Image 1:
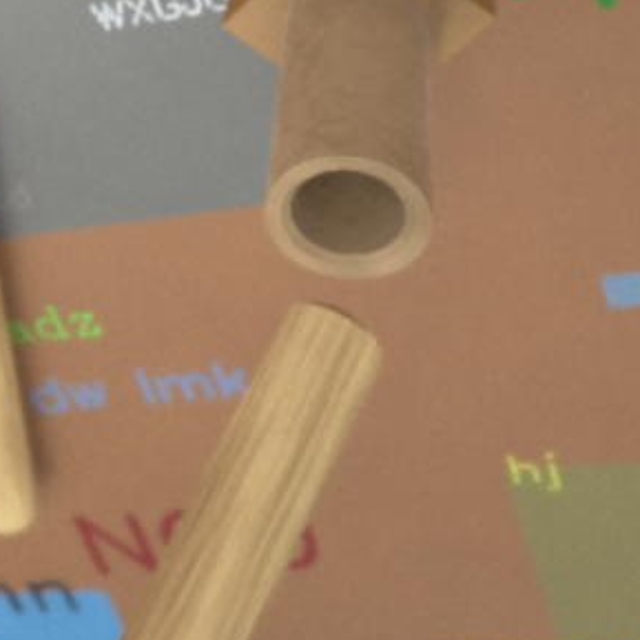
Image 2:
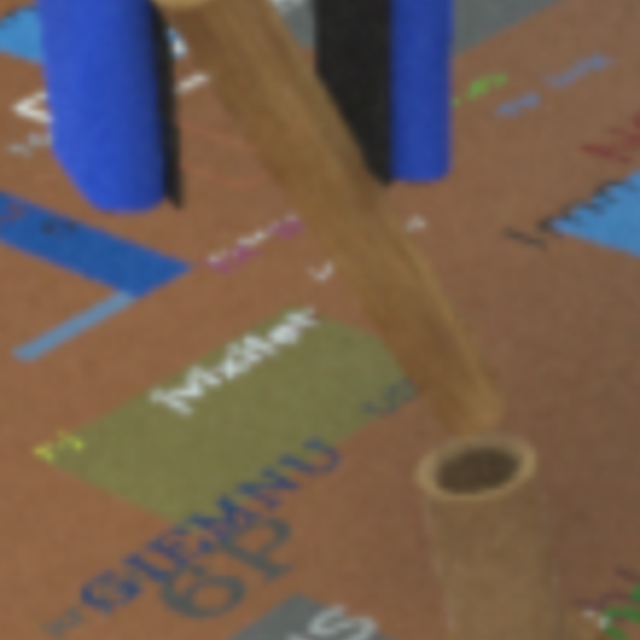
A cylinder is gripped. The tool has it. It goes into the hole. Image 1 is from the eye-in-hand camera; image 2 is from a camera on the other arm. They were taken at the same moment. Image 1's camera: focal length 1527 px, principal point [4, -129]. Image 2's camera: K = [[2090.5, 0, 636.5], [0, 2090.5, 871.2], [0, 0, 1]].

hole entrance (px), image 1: [347, 219]
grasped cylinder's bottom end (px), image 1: [340, 325]
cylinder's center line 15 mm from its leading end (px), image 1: [250, 508]
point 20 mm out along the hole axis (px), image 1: [337, 429]
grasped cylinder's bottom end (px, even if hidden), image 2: [473, 409]
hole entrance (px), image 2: [476, 466]
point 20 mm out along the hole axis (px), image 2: [440, 292]
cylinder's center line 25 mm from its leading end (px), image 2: [380, 263]
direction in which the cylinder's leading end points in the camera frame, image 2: [0.26, 0.32, 0.91]
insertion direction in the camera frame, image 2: [0.12, 0.72, 0.69]
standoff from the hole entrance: 8.2 mm
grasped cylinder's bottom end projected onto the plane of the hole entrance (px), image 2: [487, 479]
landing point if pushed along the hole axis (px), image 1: [343, 246]
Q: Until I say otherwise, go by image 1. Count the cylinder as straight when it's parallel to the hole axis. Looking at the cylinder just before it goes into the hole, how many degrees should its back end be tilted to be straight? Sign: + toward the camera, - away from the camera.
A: +18°
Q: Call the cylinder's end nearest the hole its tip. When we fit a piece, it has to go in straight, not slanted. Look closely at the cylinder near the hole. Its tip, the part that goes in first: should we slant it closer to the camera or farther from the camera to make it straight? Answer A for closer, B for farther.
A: B
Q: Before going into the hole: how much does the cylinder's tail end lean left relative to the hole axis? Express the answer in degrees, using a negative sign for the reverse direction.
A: 21
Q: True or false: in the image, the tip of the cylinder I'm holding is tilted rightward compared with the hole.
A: True
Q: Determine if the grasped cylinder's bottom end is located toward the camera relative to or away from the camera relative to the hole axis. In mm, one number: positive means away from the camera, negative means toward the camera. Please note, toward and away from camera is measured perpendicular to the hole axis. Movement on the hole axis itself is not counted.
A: 2.9
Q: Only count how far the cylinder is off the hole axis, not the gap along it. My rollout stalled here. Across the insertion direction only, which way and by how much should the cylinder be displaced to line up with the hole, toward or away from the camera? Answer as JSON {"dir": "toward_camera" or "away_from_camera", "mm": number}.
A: {"dir": "toward_camera", "mm": 2.9}
